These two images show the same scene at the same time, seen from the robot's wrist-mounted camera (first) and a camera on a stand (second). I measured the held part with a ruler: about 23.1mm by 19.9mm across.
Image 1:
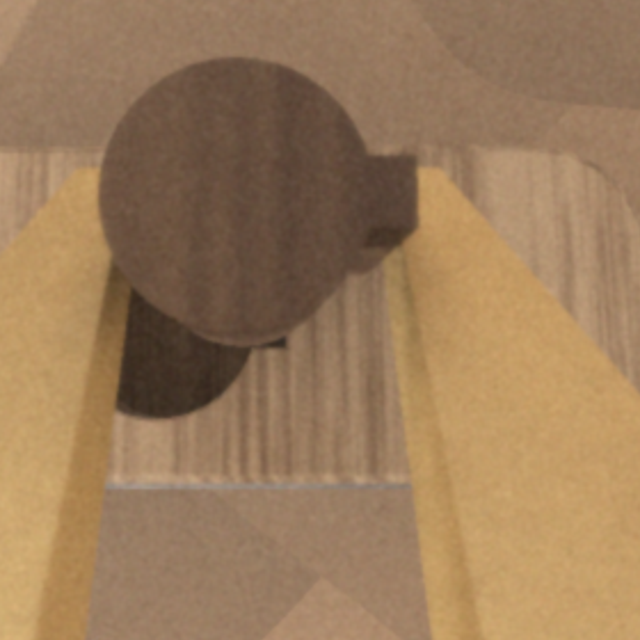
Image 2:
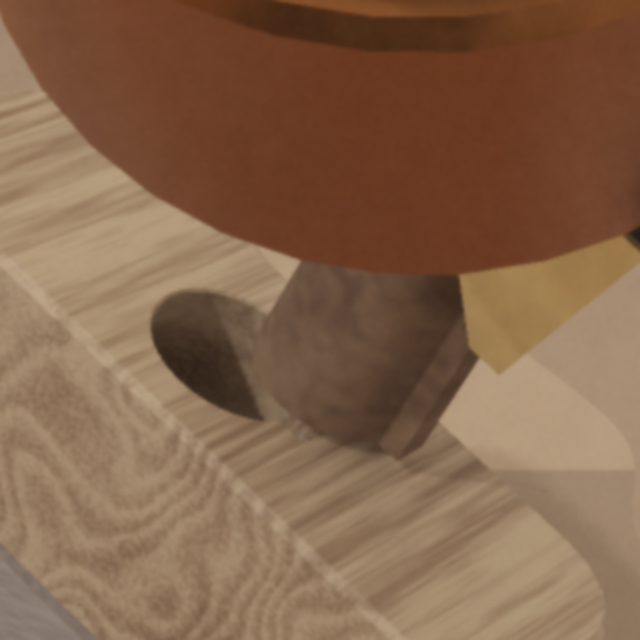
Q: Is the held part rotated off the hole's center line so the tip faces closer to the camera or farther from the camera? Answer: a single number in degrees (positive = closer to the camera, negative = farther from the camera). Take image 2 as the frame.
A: -2
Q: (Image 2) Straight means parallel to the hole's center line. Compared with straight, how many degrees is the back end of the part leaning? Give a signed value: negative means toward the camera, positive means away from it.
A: -2°
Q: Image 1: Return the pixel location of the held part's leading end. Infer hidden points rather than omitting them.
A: (243, 250)
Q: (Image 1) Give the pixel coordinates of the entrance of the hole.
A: (158, 316)
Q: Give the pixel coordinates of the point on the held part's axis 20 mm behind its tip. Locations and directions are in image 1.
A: (240, 231)
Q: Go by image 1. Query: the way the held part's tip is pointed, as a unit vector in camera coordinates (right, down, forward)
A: [0.00, 0.24, 0.97]
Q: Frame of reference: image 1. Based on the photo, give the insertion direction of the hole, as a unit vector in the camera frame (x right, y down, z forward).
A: [0.01, 0.28, 0.96]
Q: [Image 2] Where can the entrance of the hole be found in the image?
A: (235, 353)
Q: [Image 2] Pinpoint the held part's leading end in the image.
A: (330, 378)
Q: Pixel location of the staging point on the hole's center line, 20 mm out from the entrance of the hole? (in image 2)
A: (309, 229)
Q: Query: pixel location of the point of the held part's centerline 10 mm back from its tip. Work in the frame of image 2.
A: (366, 319)
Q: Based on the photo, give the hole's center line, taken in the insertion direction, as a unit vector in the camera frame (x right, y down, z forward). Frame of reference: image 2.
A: [-0.45, 0.68, 0.57]
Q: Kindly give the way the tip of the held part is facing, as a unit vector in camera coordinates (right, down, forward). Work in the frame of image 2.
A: [-0.44, 0.66, 0.60]
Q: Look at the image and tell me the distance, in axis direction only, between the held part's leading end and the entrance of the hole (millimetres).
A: 1.8
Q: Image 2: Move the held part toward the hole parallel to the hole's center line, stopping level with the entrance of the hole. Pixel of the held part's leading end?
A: (323, 388)
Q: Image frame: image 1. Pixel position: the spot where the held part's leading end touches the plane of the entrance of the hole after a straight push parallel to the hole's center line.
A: (243, 252)
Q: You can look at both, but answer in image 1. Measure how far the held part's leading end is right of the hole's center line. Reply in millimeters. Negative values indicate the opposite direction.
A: 9.1
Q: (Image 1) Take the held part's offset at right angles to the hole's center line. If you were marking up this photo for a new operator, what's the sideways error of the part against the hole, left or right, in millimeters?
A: Right, 9.1 mm
